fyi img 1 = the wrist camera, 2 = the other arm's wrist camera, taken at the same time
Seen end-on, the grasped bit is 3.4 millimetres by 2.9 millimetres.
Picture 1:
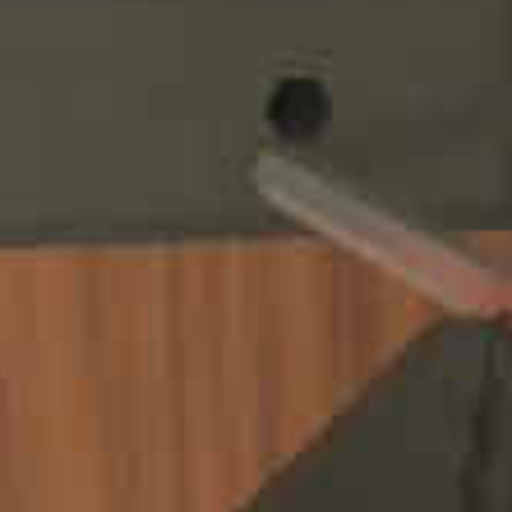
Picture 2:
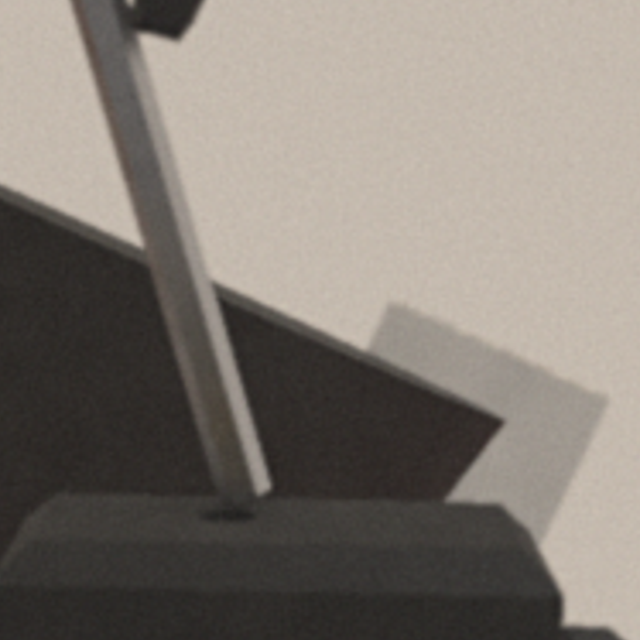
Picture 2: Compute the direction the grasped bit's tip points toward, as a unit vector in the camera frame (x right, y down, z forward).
[0.28, 0.92, 0.28]
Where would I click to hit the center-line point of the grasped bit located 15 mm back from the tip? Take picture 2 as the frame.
(178, 268)
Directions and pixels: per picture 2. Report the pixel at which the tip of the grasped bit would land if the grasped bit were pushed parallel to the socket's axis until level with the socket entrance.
(246, 505)
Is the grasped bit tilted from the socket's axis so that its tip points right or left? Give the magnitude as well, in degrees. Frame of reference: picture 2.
17° right
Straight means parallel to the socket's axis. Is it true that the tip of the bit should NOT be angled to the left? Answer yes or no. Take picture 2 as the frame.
no
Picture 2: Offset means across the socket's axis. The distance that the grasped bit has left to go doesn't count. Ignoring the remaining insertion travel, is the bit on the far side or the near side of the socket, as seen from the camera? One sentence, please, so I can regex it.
It is on the far side.
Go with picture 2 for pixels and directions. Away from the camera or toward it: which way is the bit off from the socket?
away
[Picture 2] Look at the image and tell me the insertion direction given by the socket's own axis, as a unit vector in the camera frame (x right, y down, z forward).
[-0.02, 0.97, 0.26]
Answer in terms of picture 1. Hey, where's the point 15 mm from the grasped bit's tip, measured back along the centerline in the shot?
(398, 239)
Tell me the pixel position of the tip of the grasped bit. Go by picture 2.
(246, 497)
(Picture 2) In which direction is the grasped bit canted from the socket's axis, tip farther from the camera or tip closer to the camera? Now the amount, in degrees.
2° farther
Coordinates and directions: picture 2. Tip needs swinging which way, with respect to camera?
Toward the camera.
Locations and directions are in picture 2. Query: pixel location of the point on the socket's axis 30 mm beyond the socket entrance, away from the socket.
(233, 10)
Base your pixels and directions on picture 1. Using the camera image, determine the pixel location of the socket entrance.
(299, 109)
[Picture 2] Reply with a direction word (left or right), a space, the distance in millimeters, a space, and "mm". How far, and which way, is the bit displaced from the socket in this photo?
right 1 mm
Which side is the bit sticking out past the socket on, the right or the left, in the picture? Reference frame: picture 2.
right
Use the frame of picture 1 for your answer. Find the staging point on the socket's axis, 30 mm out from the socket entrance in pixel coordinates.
(378, 284)
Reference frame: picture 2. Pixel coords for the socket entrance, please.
(226, 516)
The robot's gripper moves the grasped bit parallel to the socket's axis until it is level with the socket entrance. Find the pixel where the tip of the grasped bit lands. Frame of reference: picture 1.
(278, 169)
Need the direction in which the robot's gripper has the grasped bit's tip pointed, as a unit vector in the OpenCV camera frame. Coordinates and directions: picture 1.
[-0.50, -0.25, 0.83]
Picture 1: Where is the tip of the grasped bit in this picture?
(279, 172)
